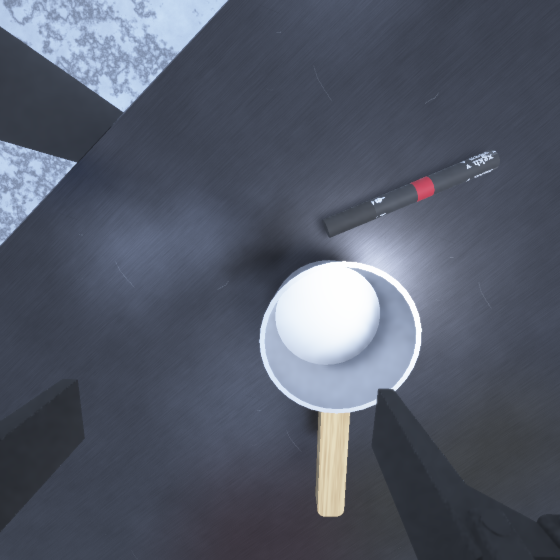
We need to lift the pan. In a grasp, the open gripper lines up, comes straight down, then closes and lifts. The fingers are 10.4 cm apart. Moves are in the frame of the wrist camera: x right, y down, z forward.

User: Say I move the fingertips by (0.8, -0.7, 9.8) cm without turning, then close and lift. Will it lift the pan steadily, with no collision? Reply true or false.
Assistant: false
